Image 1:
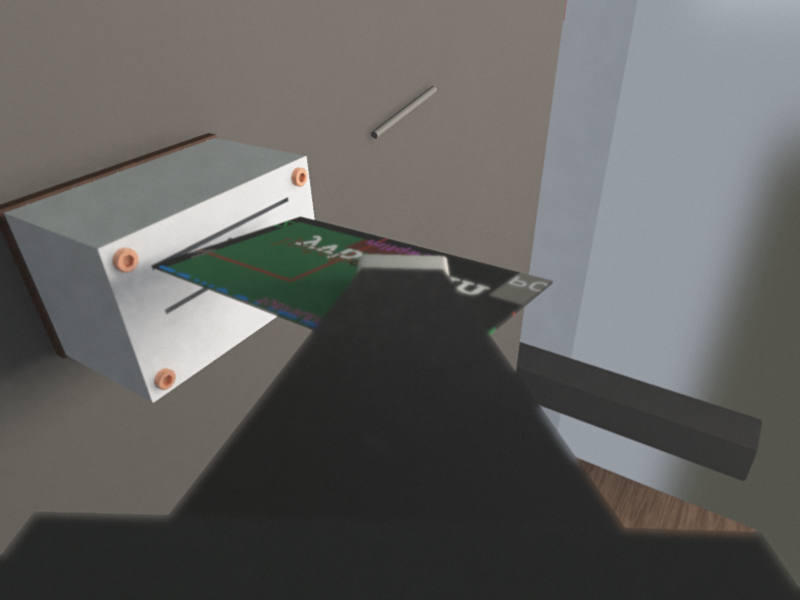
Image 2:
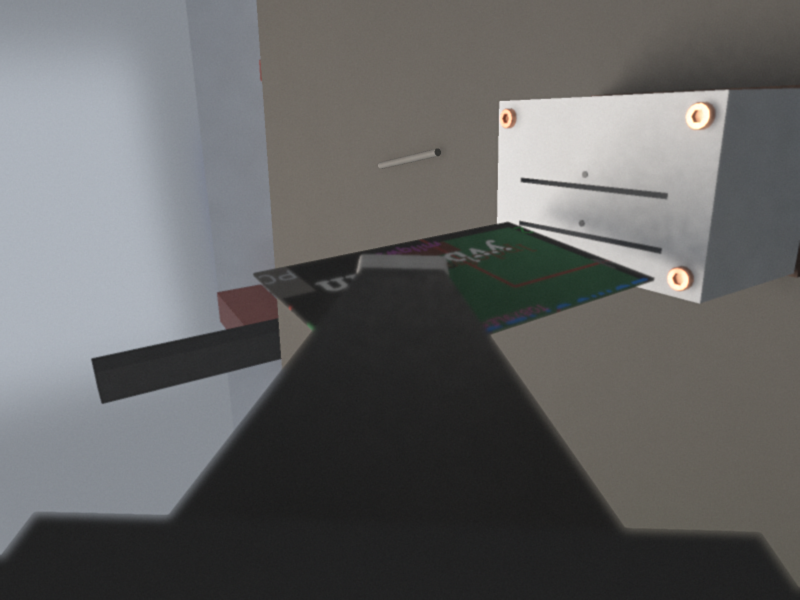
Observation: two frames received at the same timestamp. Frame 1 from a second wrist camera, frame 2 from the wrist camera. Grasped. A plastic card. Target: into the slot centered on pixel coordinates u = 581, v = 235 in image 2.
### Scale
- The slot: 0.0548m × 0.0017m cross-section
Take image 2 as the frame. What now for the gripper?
Twist the plastic card 8 deg anticlockwise, as seen from its tail end. Move the plastic card 3.1 mm toward the top of the picture and 4.6 mm away from the viewer. Then push it straight in.
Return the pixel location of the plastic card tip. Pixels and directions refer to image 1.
[234, 238]
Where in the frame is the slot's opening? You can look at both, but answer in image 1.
[227, 229]
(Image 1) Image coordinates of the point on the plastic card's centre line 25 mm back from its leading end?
[297, 258]
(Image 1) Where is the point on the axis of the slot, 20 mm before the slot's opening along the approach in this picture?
[275, 244]
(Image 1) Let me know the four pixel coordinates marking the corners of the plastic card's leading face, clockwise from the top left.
[156, 263], [297, 217], [297, 219], [157, 266]
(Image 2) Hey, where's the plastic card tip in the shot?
[572, 247]
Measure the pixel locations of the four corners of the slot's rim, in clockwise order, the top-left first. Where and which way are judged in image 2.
[520, 220], [659, 247], [659, 253], [520, 225]
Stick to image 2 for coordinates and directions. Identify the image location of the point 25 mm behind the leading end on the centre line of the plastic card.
[508, 263]
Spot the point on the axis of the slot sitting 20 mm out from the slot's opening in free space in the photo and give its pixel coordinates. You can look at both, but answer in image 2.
[532, 244]
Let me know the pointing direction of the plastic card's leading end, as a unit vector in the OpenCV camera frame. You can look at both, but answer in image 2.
[0.84, -0.22, 0.50]
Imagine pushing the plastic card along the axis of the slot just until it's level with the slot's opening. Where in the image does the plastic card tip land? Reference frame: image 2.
[595, 242]
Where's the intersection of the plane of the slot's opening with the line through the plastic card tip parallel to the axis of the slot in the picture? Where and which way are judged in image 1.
[212, 232]
